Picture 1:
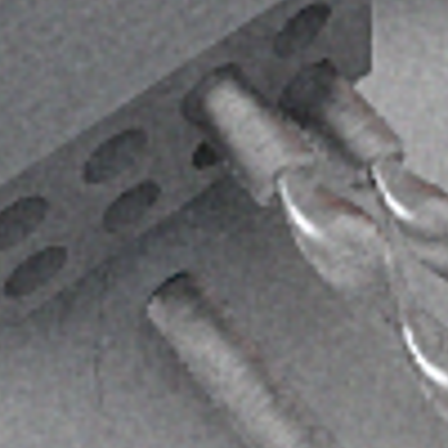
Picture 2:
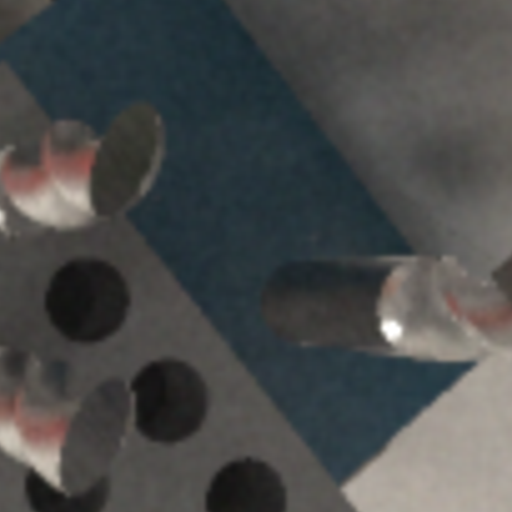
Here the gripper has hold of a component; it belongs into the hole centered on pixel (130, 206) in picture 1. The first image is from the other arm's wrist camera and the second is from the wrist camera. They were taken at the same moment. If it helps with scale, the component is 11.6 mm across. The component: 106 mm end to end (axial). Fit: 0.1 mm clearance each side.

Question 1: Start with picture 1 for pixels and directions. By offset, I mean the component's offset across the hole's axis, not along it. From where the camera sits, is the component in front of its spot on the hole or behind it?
behind
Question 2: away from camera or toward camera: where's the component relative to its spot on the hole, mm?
away from camera, 22 mm
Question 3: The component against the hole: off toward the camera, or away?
away
